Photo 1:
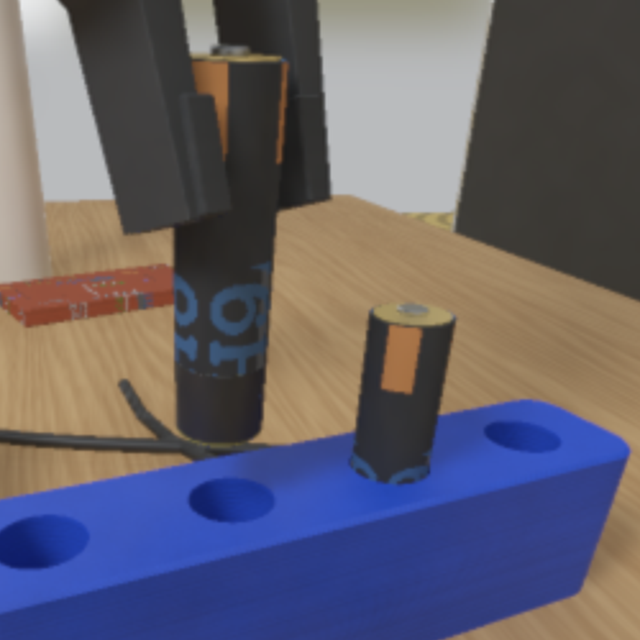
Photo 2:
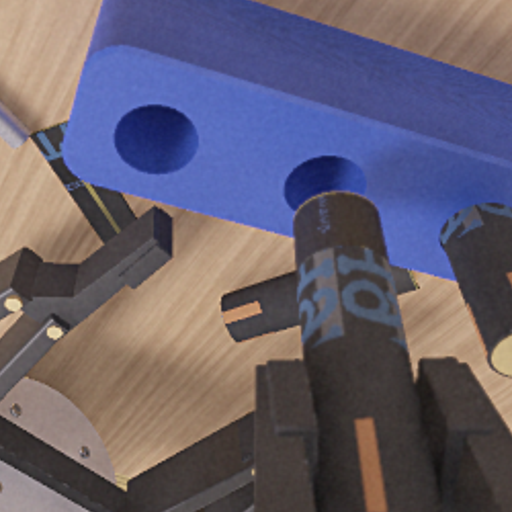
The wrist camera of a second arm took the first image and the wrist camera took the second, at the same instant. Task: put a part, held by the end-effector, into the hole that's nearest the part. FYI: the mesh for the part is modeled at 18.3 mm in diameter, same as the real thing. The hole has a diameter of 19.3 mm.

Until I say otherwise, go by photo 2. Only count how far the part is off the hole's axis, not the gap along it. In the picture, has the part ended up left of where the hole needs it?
No
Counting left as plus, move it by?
1 mm
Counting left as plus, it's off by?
-1 mm
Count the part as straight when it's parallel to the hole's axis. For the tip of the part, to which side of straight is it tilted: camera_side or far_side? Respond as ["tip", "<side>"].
["tip", "camera_side"]
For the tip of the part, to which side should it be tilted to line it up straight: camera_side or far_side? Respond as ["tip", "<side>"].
["tip", "far_side"]
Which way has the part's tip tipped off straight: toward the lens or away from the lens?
Toward the lens, by 3°.
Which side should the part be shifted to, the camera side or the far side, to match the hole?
The far side, 4 mm.
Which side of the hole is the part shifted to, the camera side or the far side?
The camera side, 4 mm.
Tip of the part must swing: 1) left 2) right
1
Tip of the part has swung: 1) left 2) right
2
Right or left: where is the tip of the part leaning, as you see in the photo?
right
